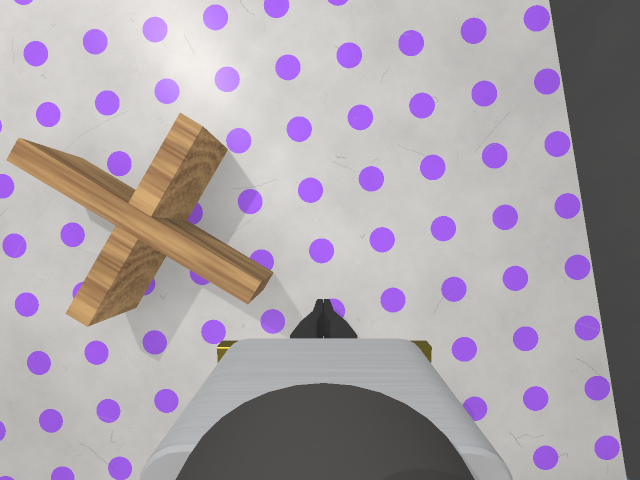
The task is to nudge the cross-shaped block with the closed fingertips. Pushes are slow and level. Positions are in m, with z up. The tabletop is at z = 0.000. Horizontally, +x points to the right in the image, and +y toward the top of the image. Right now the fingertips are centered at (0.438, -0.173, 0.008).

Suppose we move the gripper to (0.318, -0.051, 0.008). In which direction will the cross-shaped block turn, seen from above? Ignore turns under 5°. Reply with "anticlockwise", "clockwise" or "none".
anticlockwise

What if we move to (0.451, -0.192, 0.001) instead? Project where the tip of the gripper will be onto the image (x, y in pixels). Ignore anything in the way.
(340, 336)

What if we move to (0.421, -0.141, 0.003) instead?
(298, 266)

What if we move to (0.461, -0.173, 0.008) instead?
(355, 314)

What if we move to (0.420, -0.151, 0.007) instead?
(296, 281)
